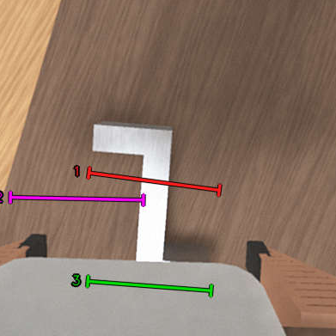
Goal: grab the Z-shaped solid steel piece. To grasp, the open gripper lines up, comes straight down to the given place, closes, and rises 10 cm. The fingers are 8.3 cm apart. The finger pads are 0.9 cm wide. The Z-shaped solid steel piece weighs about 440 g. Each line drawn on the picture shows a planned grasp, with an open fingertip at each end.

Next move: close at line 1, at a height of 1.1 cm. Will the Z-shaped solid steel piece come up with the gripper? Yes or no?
Yes
